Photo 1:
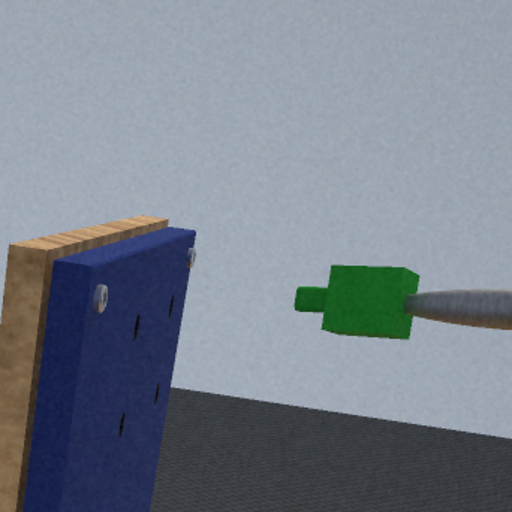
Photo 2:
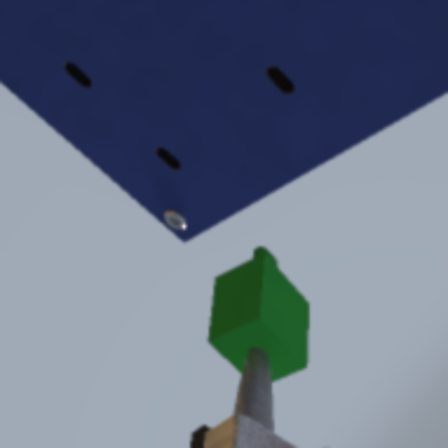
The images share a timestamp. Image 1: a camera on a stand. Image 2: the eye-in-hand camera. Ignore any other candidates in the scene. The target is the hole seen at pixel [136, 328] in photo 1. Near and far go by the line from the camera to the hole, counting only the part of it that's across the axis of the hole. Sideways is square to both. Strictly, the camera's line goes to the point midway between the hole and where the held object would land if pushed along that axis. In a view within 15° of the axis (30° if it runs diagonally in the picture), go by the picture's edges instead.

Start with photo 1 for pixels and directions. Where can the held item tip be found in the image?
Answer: (297, 298)

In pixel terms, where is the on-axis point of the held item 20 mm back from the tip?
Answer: (410, 304)

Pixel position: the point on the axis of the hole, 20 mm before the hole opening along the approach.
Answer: (241, 345)

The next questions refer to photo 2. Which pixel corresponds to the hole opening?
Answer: (280, 80)

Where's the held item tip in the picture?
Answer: (265, 256)

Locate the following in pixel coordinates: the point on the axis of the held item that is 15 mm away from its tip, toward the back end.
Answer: (260, 331)

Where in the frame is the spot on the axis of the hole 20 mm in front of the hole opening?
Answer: (231, 170)

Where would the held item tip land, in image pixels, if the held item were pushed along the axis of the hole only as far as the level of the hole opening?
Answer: (330, 126)

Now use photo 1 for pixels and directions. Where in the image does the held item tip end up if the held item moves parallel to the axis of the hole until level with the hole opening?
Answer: (143, 274)

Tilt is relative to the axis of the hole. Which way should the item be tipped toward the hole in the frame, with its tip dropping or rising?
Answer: rising

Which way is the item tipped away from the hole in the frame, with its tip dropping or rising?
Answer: dropping

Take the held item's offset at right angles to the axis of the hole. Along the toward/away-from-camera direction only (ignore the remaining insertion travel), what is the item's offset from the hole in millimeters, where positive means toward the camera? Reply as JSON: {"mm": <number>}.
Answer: {"mm": 3}

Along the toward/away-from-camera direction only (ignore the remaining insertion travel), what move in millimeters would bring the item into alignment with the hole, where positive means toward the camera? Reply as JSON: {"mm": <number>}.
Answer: {"mm": -3}

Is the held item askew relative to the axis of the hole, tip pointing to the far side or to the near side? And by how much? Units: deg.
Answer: 20° to the far side

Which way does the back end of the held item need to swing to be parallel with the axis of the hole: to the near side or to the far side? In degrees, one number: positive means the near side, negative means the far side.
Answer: -20

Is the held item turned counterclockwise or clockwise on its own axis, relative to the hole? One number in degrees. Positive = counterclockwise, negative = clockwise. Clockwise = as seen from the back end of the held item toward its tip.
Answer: -12
